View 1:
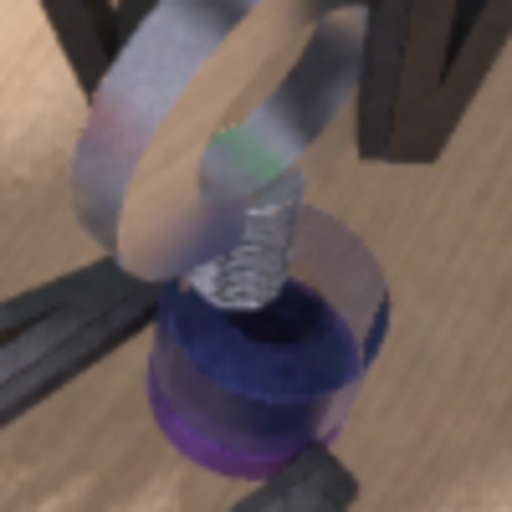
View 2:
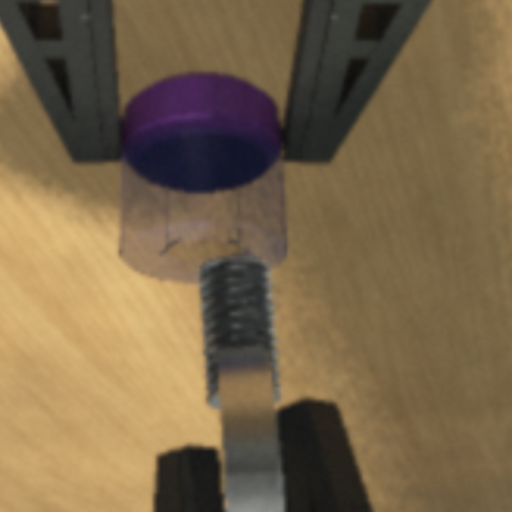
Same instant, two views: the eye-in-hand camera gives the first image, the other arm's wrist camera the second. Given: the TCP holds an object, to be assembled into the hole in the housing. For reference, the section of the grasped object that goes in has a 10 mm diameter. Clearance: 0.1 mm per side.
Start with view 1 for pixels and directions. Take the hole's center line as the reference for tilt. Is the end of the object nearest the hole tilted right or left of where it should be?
right

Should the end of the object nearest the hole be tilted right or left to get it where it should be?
left
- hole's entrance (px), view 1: (278, 295)
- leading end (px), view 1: (237, 268)
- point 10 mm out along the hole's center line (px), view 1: (294, 246)
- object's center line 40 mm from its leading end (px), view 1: (272, 18)
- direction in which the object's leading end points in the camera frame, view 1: [-0.05, 0.60, 0.80]
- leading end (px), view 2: (233, 267)
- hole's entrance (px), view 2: (203, 257)
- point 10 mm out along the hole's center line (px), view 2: (204, 326)
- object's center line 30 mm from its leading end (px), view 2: (250, 489)
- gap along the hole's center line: 2.6 mm
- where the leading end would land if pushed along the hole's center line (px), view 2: (233, 250)
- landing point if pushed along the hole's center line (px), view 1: (233, 280)
